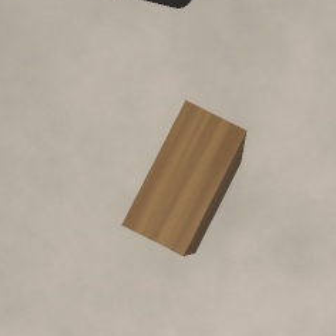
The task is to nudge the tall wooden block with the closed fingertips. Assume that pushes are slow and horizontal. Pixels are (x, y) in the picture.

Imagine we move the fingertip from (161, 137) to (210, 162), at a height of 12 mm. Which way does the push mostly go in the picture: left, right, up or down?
right

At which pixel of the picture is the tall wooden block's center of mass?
(191, 188)

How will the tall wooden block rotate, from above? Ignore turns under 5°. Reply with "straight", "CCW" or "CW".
CW
